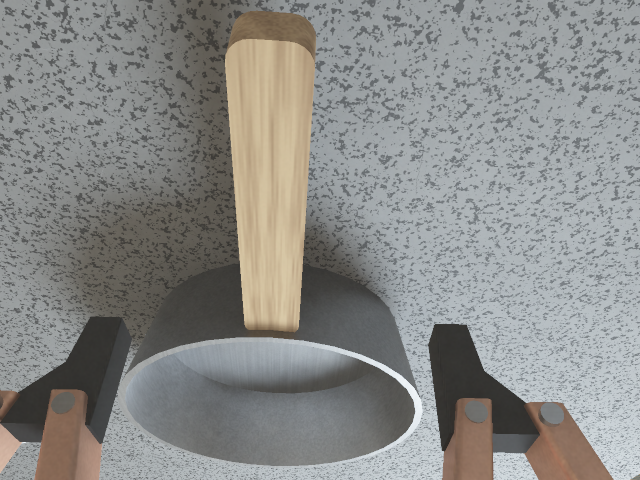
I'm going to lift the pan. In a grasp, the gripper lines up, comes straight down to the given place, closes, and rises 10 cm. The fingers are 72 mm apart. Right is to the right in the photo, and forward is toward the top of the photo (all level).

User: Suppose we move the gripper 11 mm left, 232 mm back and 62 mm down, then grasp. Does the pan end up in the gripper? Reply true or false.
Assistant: false

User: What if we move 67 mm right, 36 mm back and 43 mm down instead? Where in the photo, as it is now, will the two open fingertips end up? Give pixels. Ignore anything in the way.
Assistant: (387, 279) and (601, 283)

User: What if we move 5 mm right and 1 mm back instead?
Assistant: (149, 330) and (452, 337)
